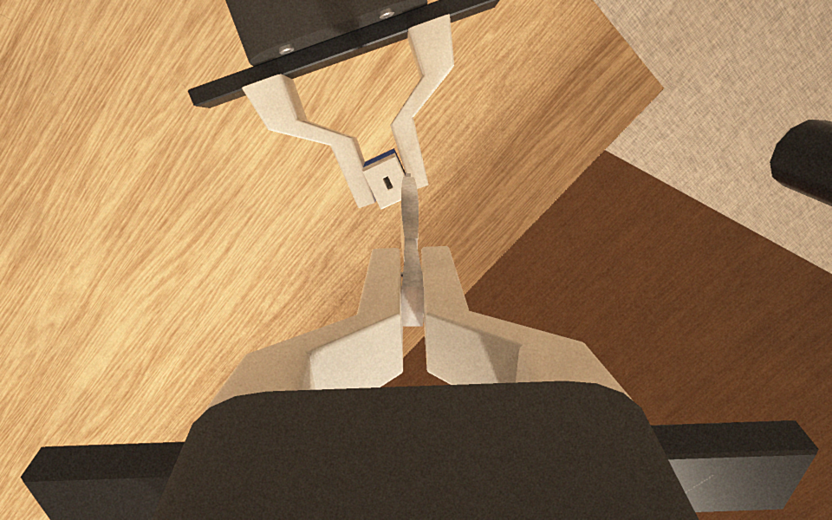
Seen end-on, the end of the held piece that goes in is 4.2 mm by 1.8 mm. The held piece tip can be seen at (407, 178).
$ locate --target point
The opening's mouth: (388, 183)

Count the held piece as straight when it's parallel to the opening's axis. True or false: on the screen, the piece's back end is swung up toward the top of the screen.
False
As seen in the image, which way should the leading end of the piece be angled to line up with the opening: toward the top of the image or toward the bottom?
bottom
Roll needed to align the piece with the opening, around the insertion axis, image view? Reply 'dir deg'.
ccw 25
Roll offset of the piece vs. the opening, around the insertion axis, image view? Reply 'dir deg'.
cw 25
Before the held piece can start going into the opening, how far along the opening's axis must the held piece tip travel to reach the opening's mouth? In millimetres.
Unclear from nearly end-on: about 0 to 8 mm. A side view would settle it.
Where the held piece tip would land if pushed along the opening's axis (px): (407, 176)
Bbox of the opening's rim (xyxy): [382, 176, 393, 190]
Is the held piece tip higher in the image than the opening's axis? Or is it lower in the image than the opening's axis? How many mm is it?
2.3 mm higher
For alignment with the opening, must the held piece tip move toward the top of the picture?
No
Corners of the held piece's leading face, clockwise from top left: (405, 173), (410, 173), (410, 184), (405, 184)
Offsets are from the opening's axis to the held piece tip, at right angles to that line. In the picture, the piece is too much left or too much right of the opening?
Too much right
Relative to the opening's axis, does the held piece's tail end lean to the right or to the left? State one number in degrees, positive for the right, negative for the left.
-2
